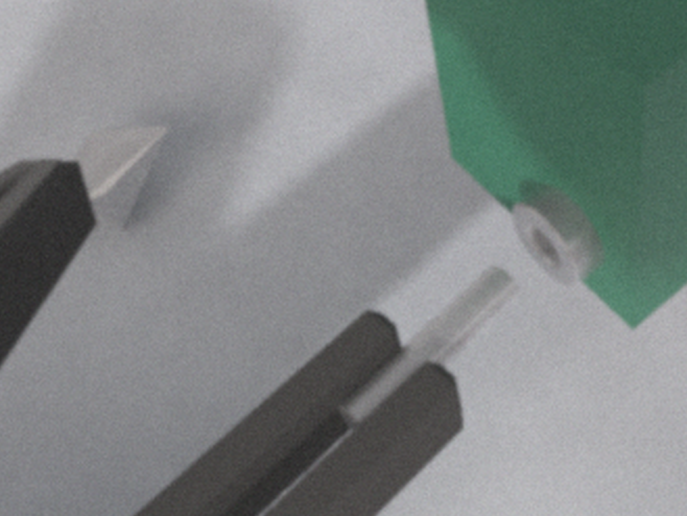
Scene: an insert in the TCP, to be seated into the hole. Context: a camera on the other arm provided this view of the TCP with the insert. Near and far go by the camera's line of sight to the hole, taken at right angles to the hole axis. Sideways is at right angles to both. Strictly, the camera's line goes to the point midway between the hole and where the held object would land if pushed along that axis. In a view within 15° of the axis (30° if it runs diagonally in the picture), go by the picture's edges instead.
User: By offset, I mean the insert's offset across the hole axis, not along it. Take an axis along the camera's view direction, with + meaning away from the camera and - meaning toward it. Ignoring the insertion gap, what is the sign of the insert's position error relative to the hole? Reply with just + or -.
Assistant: +
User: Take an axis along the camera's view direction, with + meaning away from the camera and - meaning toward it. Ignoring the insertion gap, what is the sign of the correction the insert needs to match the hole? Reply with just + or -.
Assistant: -
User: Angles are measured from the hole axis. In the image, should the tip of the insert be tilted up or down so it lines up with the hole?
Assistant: down
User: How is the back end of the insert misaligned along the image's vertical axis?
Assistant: Tilted down
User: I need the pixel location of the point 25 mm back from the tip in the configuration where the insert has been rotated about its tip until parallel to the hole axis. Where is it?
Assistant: (360, 393)
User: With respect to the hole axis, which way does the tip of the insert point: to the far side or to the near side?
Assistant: far side
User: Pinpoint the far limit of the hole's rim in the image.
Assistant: (537, 251)
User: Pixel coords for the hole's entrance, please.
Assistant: (543, 246)
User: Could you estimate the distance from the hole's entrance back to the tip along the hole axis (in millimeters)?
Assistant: 7.1 mm
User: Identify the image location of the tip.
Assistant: (505, 281)
